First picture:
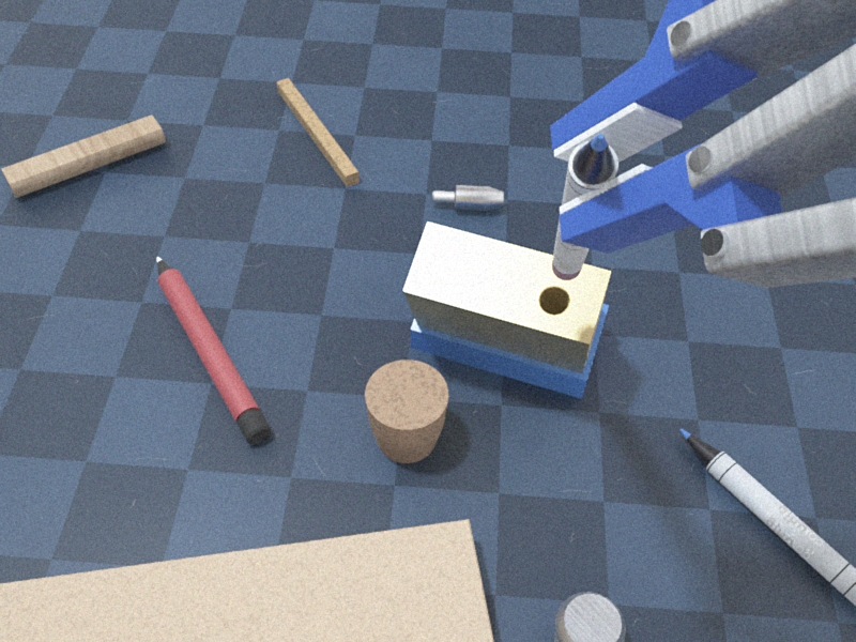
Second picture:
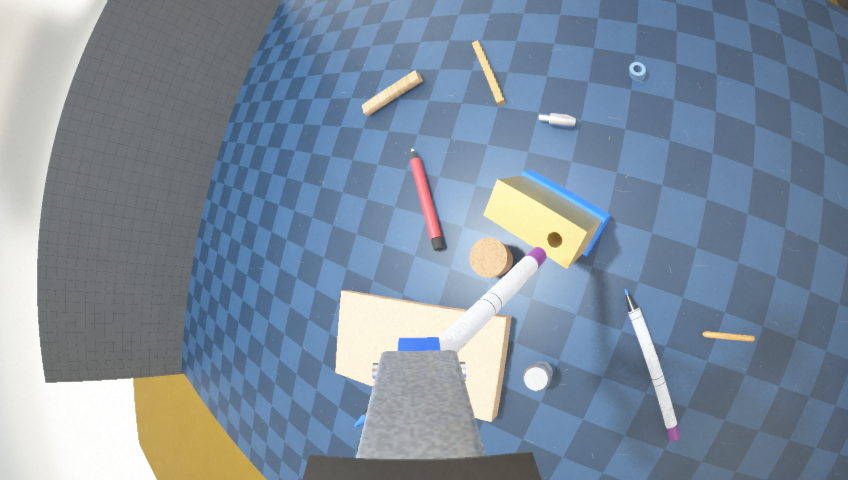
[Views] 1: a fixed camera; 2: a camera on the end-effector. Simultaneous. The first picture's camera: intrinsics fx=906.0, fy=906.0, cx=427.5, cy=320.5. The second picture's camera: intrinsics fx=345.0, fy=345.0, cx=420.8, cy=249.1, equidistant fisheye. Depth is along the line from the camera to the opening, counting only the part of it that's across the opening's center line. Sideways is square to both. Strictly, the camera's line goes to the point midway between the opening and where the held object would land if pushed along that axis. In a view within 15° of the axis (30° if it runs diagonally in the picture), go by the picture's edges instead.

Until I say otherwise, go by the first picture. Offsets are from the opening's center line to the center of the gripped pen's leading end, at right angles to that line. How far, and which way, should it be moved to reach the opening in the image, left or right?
3.0 mm left
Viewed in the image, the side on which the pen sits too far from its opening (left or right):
Right
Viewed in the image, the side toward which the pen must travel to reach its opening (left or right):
Left
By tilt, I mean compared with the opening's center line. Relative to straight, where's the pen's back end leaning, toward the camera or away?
It's leaning toward the camera.
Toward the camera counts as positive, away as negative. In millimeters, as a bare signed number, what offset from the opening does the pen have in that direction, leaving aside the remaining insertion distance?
-0.8
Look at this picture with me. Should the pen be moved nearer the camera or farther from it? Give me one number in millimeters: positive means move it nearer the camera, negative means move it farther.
+0.8 mm
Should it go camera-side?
Yes.
